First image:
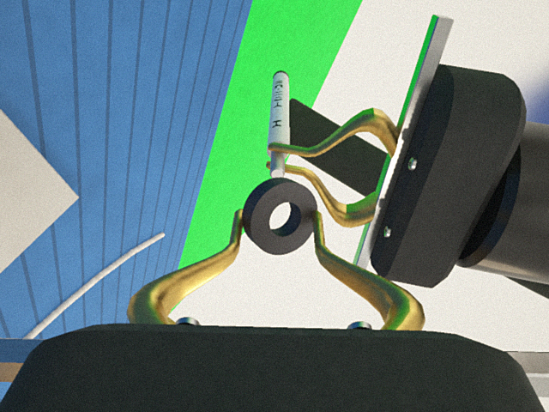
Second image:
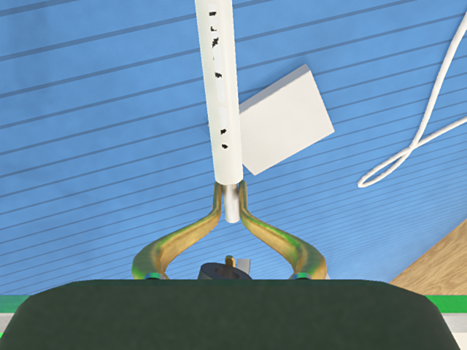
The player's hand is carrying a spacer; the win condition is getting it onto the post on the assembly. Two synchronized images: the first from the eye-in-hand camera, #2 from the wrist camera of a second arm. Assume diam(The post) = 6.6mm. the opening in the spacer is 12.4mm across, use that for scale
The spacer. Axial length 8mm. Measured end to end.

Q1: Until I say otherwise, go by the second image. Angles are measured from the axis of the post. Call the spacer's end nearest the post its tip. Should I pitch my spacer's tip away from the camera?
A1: No.

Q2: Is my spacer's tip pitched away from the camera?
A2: Yes.

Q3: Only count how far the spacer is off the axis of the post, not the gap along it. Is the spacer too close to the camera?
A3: No.

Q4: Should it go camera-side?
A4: Yes.

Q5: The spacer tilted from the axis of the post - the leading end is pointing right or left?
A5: right
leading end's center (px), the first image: (275, 212)
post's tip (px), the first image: (277, 174)
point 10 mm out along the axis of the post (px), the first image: (276, 187)
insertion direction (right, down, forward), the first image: [0.03, -0.61, 0.79]
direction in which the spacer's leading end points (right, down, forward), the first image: [-0.47, -0.29, 0.83]
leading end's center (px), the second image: (227, 273)
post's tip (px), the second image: (232, 219)
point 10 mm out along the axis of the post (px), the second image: (234, 237)
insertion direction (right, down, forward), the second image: [-0.07, -0.87, -0.49]
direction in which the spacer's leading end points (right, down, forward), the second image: [0.28, -0.96, -0.03]
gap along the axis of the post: 32.9 mm
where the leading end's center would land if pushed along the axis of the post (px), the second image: (221, 219)
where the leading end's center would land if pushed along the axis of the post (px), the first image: (277, 164)

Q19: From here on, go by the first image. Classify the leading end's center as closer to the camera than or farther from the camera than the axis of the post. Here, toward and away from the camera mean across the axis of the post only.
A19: closer

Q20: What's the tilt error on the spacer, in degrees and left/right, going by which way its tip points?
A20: 29° left

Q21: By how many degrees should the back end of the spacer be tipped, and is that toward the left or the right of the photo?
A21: 29°, toward the left.
